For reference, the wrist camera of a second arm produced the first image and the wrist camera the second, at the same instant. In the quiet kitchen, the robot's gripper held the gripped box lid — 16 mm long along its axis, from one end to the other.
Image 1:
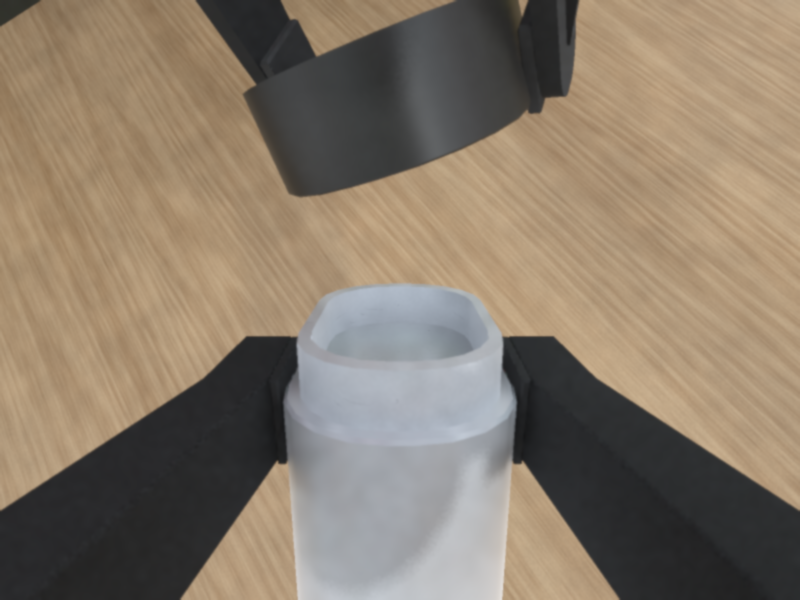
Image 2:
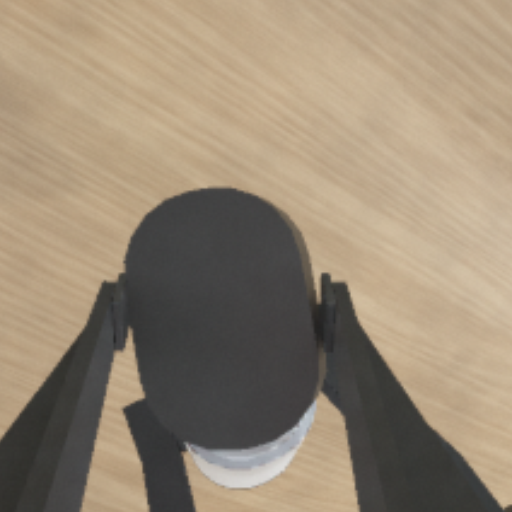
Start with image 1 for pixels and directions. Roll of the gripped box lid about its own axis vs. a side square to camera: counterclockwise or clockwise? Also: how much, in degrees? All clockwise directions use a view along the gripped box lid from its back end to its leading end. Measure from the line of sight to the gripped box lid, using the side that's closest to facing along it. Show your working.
Across its leading end, its midline runs from [326, 163] to [533, 96]
Square to the camera, that would run from [317, 171] to [529, 92]
So it's rolled about 17° clockwise
Final answer: 17° clockwise

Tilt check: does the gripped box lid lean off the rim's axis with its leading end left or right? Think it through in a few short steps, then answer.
Leading end at [419, 133]
10 mm back along its center line: [401, 76]
If it were straight, that would be at [420, 74]
The difference has a component of 18.4 px left
At about 5.59 px/mm, that's 18.4 / 5.59 = 3.3 mm
Its back end leans asin(3.3 / 10) = 19° that way, so its leading end points right
Final answer: Right

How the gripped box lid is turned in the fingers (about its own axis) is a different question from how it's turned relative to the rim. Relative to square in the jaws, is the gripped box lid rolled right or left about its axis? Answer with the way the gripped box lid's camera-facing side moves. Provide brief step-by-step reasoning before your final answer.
Across its leading end, its midline runs from [326, 163] to [533, 96]
Square in the fingers, that would run from [334, 158] to [530, 100]
So it's rolled about 10° right
Final answer: Right

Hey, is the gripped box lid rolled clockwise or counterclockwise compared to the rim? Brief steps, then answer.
Across its leading end, its midline runs from [326, 163] to [533, 96]
Matched to the rim, that would run from [317, 171] to [528, 92]
So it's rolled about 19° clockwise
Final answer: Clockwise

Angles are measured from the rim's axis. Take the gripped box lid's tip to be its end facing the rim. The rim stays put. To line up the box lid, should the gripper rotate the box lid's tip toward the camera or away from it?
Rotate the tip 12° toward the camera.

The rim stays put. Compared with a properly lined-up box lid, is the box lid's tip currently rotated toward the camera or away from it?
The tip is rotated 12° away from the camera.

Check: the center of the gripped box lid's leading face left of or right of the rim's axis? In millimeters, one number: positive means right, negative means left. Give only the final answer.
3.6

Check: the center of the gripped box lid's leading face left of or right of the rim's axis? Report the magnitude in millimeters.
3.6 mm right
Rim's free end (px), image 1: [399, 314]
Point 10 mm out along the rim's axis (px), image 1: [399, 265]
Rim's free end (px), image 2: [227, 362]
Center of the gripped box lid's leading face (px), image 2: [234, 316]
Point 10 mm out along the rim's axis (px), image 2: [226, 354]
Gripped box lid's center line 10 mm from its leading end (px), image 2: [224, 318]
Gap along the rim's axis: 34.6 mm
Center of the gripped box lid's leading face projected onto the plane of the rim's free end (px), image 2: [234, 348]
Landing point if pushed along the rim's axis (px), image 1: [417, 311]

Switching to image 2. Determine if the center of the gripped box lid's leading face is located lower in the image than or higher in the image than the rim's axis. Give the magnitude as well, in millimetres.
3.8 mm higher

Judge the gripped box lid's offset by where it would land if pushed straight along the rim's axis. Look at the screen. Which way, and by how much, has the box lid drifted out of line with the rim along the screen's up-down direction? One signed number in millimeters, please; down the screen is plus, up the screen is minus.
-3.8 mm

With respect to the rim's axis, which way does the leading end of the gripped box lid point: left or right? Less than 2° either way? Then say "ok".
Right

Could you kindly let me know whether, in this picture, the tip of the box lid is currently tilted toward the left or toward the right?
The tip is tilted toward the right.
